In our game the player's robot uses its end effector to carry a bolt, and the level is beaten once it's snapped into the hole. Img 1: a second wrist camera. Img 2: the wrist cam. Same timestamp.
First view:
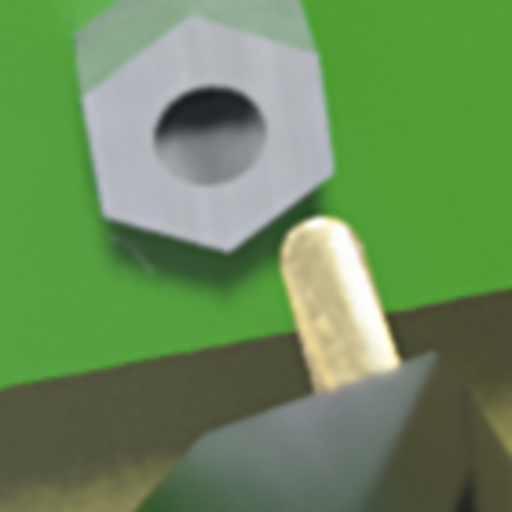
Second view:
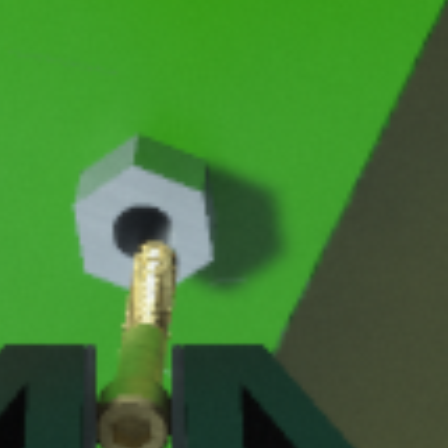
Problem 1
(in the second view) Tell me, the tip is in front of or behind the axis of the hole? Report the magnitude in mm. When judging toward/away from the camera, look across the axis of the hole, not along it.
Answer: 2.8 mm in front

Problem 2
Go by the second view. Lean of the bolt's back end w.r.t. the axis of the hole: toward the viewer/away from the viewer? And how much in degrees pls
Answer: 0 deg
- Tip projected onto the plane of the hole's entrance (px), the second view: (165, 201)
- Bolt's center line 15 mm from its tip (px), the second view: (140, 369)
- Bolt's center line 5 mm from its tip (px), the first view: (342, 325)
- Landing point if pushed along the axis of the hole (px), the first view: (285, 133)
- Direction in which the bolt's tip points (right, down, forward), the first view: [-0.19, -0.39, 0.90]
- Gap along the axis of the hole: 9.4 mm
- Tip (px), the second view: (156, 260)
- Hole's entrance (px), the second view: (143, 232)
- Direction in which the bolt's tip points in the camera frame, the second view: [0.08, -0.39, 0.92]
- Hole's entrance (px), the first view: (210, 135)

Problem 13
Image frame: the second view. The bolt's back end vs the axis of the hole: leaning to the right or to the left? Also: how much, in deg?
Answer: 0 deg
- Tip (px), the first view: (320, 253)

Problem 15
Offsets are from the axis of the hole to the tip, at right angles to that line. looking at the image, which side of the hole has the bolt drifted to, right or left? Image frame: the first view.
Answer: right

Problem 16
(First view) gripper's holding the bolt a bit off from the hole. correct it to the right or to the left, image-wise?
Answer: to the left
